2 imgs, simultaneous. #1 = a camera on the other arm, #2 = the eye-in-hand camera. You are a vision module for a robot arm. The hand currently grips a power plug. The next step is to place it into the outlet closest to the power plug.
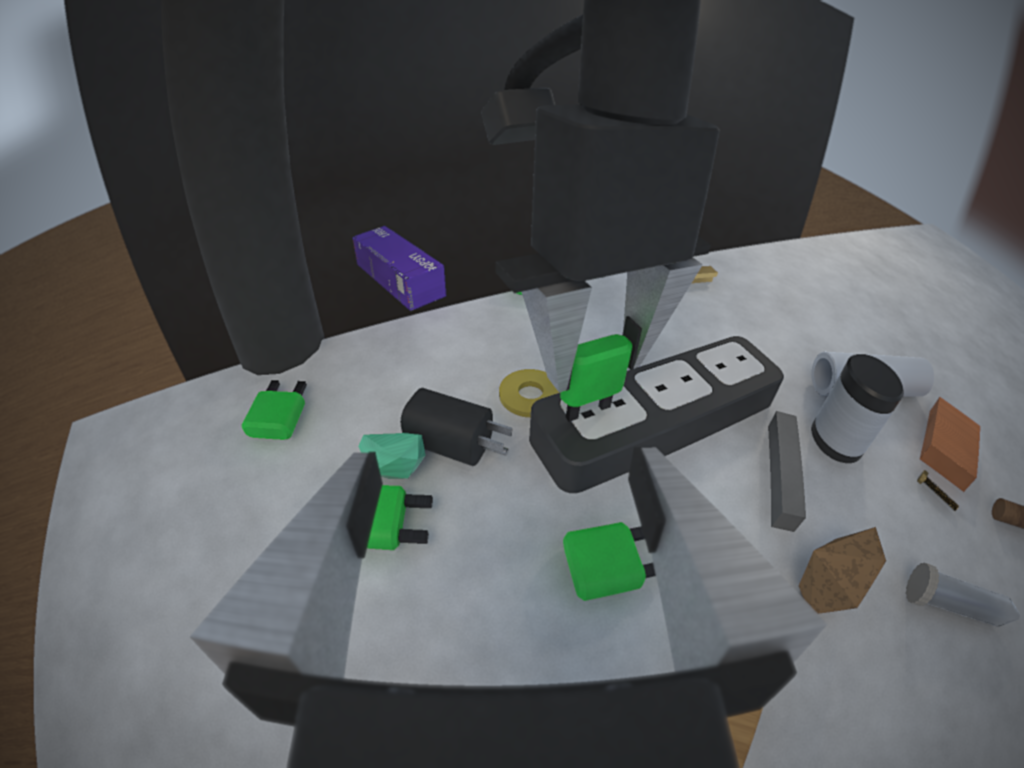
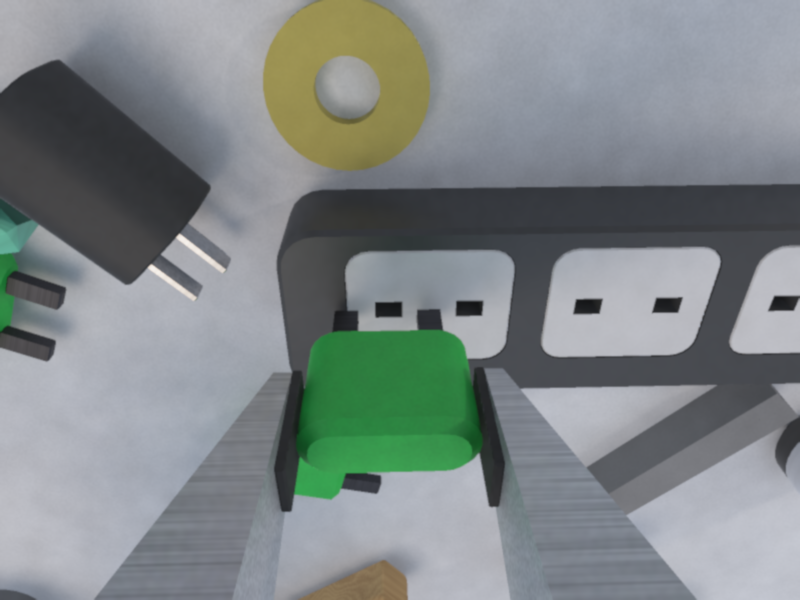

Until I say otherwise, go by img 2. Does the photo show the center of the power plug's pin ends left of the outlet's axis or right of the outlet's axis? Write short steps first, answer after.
Tip at (387, 315), outlet at (429, 309)
Gap along the axis ≈ 1.6 mm
Pushed straight in, it lands at (387, 311)
Its miss has a component of 41.6 px left
Scale that way ≈ 3.67 px/mm
Offset = 41.6 / 3.67 = 11.3 mm
So: left
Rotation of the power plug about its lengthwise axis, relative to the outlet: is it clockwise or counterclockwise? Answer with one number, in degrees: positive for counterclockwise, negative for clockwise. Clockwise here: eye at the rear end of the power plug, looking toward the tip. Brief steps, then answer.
Across its tip, its midline runs from (335, 315) to (439, 314)
Matched to the outlet, that would run from (335, 315) to (439, 314)
So it's rolled about 0°
So: 0
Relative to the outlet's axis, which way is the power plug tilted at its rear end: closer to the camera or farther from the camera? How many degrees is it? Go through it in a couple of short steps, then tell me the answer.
Tip at (387, 315)
30 mm back along its center line: (388, 389)
If it were straight, that would be at (388, 389)
The difference has a component of 0.0 px closer to the camera
At about 3.31 px/mm, that's 0.0 / 3.31 = 0.0 mm
Its rear end leans asin(0.0 / 30) = 0° that way
So: 0 degrees
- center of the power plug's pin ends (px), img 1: (588, 412)
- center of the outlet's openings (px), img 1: (603, 408)
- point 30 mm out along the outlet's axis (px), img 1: (611, 369)
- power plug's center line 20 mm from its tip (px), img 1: (592, 387)
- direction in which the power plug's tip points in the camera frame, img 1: [-0.02, 0.72, 0.69]
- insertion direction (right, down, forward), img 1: [-0.02, 0.72, 0.69]
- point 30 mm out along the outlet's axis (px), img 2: (438, 382)
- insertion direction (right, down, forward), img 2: [-0.03, -0.55, 0.84]
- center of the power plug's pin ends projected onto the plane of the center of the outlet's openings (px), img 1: (587, 414)
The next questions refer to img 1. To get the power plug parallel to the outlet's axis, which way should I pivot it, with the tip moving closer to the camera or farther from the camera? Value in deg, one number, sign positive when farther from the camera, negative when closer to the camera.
0
